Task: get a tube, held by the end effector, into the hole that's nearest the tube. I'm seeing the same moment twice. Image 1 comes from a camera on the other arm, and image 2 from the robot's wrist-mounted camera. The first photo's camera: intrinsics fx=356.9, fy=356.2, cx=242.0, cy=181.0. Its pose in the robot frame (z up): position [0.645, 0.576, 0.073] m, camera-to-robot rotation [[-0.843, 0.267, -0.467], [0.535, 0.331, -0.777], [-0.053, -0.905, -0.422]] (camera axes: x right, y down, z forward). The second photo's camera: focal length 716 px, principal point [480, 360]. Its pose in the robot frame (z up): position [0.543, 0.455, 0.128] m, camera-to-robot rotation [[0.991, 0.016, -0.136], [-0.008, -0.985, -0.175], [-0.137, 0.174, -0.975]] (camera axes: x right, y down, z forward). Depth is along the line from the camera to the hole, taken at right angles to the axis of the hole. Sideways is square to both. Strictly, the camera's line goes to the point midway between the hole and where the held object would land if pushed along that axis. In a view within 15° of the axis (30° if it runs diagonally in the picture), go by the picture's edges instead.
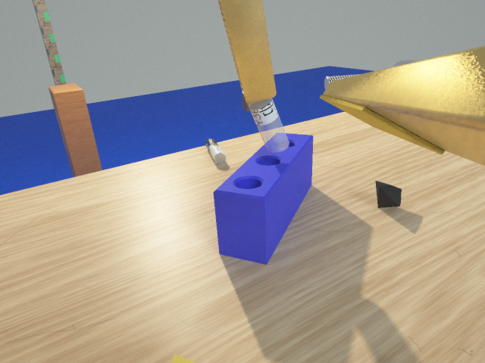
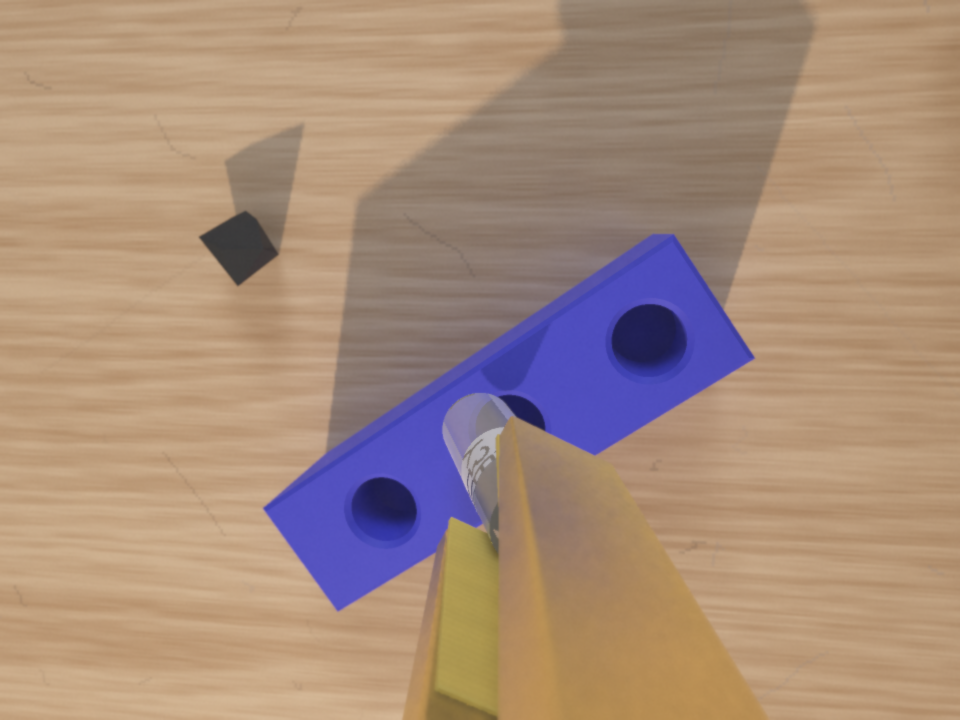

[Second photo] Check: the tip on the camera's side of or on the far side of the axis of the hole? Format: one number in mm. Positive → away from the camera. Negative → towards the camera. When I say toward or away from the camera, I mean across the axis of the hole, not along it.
0
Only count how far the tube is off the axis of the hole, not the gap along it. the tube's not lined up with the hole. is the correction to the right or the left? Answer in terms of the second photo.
to the right
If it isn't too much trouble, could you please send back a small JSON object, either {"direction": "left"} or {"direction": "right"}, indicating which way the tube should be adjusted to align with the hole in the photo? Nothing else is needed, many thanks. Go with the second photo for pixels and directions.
{"direction": "right"}
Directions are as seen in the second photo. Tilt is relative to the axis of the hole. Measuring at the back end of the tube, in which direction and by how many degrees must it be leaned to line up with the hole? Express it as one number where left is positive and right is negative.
+21°
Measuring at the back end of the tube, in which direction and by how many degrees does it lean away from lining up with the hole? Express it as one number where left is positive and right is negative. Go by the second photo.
-21°
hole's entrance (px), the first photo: [268, 160]
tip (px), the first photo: [278, 147]
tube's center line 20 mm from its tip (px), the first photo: [266, 117]
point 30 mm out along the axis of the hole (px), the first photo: [267, 109]
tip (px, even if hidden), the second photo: [476, 425]
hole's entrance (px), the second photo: [509, 430]
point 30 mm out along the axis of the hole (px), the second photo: [490, 483]
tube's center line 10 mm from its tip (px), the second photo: [489, 445]
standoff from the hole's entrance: 7 mm
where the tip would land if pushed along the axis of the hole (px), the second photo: [482, 415]
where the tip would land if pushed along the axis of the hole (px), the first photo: [278, 159]
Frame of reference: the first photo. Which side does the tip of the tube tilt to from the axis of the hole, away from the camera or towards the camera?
away
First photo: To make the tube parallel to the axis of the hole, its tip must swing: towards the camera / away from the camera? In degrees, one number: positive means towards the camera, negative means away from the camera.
8
